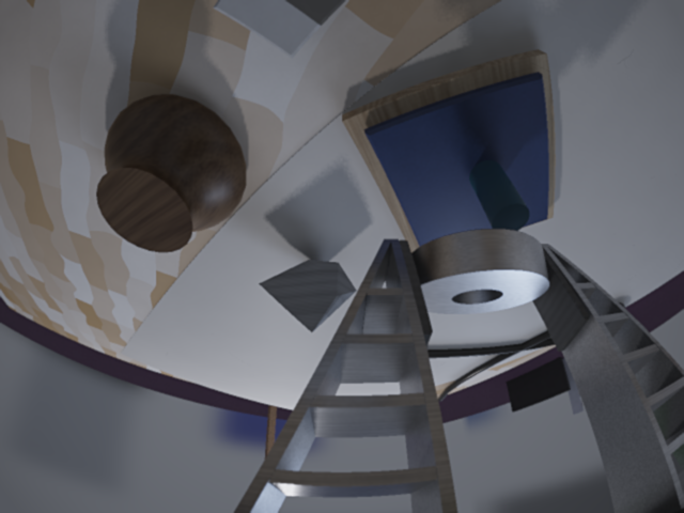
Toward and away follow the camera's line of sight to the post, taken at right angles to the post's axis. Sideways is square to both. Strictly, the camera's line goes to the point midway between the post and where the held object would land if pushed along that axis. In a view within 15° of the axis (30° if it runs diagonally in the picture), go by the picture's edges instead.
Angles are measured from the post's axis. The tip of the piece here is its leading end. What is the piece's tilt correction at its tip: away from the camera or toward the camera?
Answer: The tip needs 11° away from the camera.
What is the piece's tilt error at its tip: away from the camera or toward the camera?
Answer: The tip is off by 11° toward the camera.
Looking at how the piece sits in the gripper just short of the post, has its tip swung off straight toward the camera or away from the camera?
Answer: Its tip has swung 11° toward the camera.
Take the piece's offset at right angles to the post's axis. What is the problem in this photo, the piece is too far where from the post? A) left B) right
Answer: A
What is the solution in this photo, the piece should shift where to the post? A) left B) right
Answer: B
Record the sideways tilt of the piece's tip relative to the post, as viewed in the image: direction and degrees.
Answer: Right, 13°
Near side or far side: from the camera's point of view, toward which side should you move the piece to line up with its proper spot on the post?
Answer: Near side
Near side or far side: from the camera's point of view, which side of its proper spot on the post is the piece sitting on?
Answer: Far side
